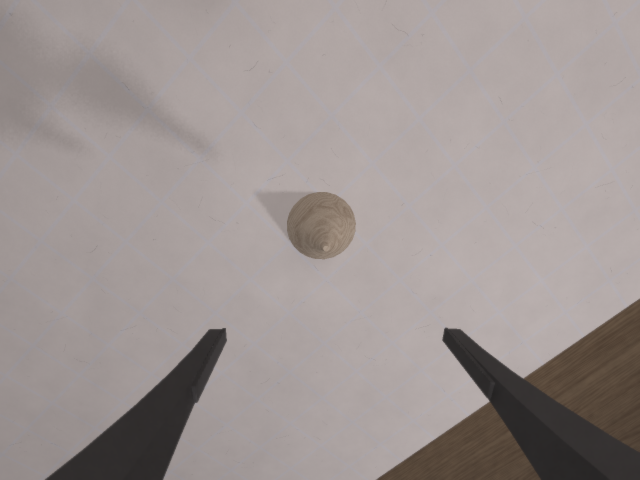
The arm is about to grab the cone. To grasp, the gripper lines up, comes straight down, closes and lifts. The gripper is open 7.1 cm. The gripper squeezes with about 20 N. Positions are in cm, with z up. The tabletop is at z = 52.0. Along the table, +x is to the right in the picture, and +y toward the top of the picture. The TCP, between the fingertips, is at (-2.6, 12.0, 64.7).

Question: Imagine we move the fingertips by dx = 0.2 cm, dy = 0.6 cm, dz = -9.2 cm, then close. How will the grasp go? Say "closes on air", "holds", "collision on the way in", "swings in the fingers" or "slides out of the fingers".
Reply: holds
